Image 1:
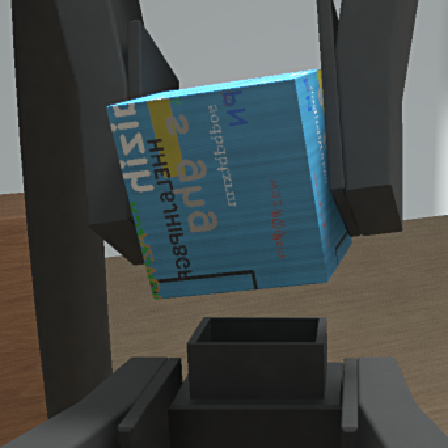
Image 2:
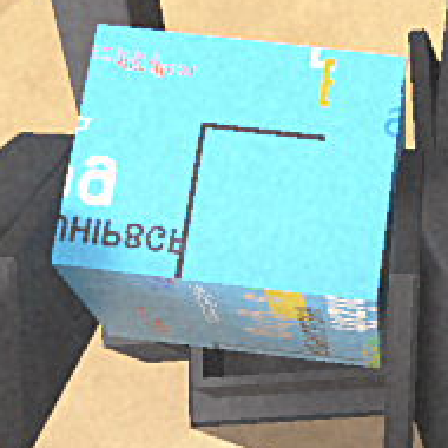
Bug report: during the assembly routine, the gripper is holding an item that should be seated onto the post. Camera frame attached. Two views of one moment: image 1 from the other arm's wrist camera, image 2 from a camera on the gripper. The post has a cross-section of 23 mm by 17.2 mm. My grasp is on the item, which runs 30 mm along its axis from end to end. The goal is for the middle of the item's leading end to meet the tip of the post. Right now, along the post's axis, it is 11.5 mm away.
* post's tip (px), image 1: (260, 329)
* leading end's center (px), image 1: (258, 271)
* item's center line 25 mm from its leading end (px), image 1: (228, 117)
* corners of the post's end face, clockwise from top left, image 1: (203, 316), (326, 316), (323, 344), (186, 344)
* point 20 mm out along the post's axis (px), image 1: (256, 215)
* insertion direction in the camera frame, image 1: [0.00, 0.94, 0.33]
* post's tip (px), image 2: (288, 305)
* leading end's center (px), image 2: (260, 247)
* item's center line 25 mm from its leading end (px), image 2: (237, 174)
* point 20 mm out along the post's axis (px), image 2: (247, 270)
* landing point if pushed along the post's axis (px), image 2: (283, 268)
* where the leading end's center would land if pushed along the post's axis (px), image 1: (260, 336)

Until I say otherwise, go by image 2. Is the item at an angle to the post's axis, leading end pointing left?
yes

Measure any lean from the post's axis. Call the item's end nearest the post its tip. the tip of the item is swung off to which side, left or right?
left

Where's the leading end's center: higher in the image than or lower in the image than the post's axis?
higher

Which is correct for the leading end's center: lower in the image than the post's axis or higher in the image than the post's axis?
higher

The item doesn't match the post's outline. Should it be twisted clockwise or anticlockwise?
anticlockwise

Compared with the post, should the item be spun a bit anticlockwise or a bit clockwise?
anticlockwise

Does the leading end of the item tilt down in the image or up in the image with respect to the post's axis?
down

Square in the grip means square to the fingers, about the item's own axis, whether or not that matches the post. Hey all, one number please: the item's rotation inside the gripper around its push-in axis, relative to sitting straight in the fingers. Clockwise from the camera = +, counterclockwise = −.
4°
